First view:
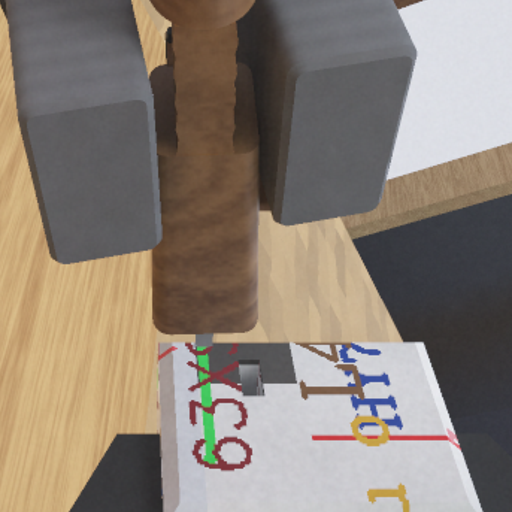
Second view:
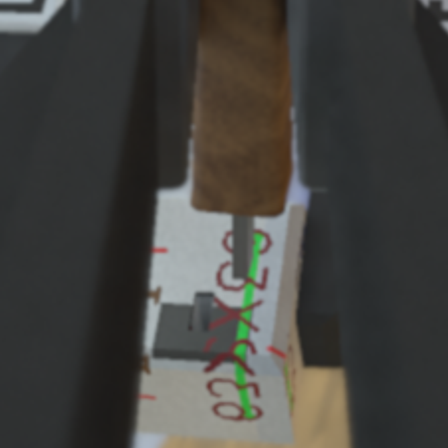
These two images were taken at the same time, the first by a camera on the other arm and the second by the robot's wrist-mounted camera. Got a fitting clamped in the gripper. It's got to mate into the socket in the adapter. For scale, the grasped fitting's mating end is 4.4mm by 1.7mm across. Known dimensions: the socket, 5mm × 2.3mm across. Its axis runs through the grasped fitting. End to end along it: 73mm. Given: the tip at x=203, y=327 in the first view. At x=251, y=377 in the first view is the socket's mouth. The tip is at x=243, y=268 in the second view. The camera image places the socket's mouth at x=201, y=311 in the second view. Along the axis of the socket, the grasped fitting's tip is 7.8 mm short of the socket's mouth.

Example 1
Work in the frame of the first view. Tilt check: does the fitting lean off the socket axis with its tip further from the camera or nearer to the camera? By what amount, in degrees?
20.8° further
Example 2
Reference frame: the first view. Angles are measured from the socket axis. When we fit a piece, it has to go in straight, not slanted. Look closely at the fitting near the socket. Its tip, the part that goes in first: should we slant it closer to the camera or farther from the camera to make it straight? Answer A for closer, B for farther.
A
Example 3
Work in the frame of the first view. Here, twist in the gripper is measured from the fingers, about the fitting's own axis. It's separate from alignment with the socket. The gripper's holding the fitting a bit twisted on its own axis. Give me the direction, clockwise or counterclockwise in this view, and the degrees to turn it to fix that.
Counterclockwise, 9.1°
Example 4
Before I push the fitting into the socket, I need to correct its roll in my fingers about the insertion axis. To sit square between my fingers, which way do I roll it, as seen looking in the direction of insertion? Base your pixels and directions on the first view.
Counterclockwise
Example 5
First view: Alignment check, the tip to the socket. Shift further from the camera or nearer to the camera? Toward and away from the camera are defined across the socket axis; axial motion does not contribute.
Further
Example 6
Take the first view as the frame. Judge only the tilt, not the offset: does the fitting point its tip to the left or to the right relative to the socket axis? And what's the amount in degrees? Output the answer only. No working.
0.6° right
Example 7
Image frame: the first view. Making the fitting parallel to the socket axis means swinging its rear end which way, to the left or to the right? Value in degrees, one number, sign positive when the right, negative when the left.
+0.6
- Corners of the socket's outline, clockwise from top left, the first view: x=238, y=359, x=259, y=359, x=265, y=396, x=242, y=396
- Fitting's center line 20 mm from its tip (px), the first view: x=202, y=226
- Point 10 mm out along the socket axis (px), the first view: x=256, y=306
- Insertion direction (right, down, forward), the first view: [0.00, 0.89, 0.47]
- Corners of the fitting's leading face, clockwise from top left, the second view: x=238, y=255, x=254, y=257, x=247, y=281, x=231, y=279
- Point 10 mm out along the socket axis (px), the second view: x=189, y=257
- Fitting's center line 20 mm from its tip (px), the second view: x=243, y=102
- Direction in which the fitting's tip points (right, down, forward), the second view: [0.00, 0.93, 0.38]
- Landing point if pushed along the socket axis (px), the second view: x=250, y=309
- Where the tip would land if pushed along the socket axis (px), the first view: x=200, y=381
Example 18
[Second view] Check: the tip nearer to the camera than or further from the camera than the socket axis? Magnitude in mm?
1 mm nearer
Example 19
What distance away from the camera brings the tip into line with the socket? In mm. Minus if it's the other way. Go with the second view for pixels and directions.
+1
